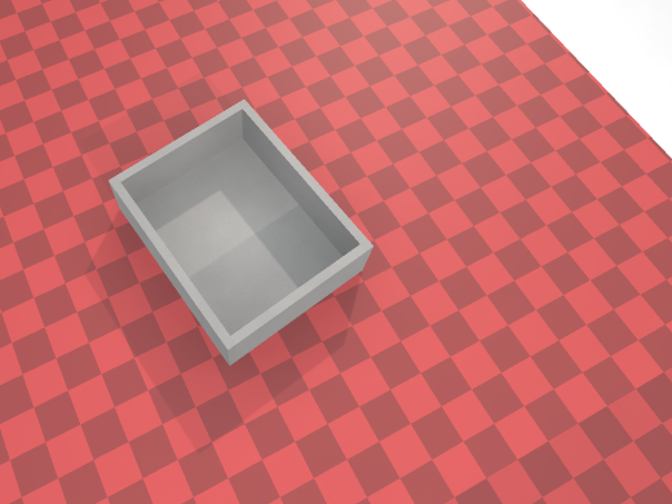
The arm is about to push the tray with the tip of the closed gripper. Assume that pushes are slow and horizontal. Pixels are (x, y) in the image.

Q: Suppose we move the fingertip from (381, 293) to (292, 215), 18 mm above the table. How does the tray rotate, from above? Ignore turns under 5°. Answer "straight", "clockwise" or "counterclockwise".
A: counterclockwise
